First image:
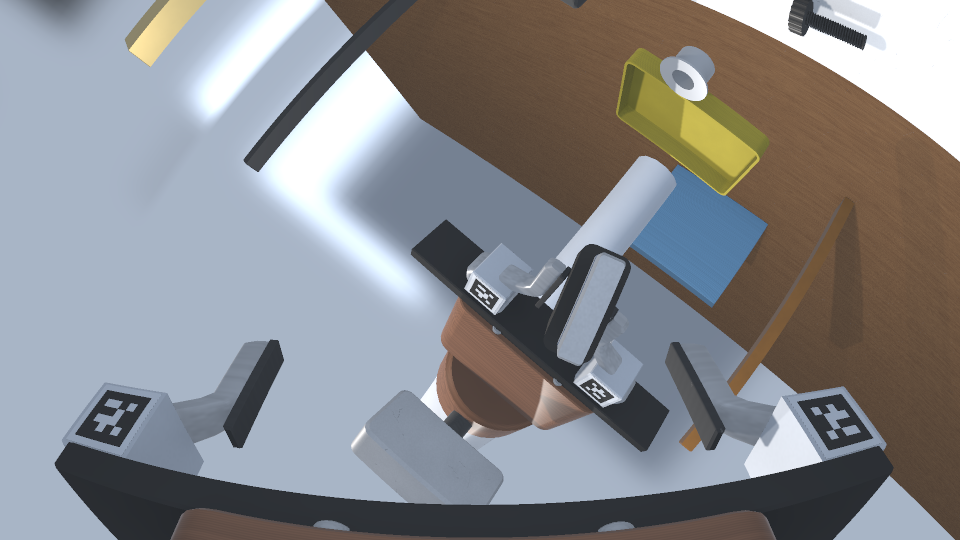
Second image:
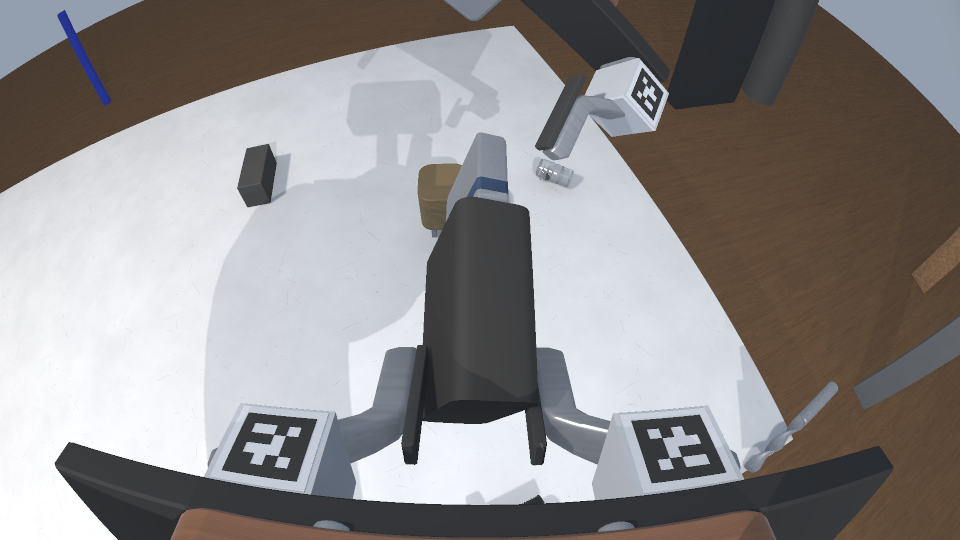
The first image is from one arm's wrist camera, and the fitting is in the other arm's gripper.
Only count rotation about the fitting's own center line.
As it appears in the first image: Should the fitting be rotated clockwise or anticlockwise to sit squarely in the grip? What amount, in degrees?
17° clockwise

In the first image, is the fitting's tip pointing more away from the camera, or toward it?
Toward

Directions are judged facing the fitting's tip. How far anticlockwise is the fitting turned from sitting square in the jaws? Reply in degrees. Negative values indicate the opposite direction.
17
